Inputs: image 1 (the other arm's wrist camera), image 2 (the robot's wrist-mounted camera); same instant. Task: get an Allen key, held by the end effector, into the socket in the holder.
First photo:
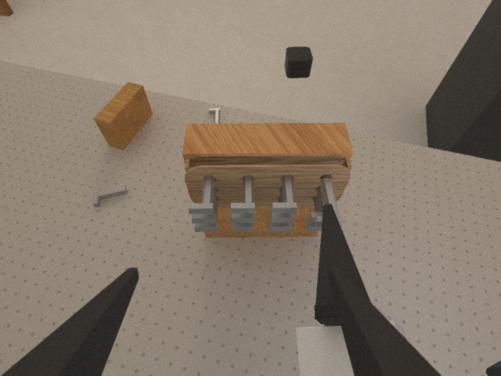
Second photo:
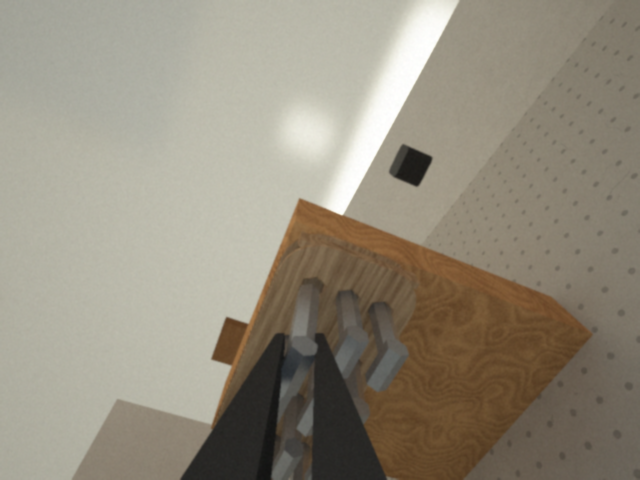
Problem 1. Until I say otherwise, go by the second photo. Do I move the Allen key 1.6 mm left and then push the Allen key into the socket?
No. That move goes the wrong way. Tilt the Allen key's back end 3 degrees right, pivoting on its tip. Move the Allen key 1.6 mm right. Then push it straight in.
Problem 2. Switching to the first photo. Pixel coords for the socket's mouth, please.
(325,178)
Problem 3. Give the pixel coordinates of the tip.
(325,180)
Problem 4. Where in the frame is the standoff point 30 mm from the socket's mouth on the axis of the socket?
(331,210)
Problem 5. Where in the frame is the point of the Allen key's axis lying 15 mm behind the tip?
(328,195)
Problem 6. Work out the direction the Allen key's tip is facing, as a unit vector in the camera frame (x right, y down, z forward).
[-0.01, -0.80, 0.60]
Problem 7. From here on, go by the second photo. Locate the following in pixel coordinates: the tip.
(308,292)
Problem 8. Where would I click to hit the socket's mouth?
(312,288)
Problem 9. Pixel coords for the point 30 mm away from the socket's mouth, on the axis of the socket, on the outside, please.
(311,335)
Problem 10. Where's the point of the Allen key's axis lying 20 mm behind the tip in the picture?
(304,321)
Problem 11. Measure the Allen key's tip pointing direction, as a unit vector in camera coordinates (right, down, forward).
[0.04, -0.38, 0.92]
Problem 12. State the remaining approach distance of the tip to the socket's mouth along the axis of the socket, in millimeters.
2.7 mm
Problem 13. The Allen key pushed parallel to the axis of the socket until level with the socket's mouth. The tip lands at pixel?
(308,288)
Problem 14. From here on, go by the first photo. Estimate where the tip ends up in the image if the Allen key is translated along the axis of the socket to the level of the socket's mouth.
(325,177)
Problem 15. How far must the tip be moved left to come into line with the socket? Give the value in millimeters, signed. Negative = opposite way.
-0.2
